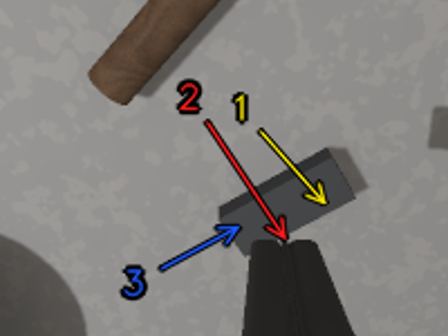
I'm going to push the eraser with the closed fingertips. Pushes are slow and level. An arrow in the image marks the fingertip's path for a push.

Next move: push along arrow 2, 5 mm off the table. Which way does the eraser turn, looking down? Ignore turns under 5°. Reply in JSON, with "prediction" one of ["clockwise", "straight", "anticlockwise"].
{"prediction": "anticlockwise"}
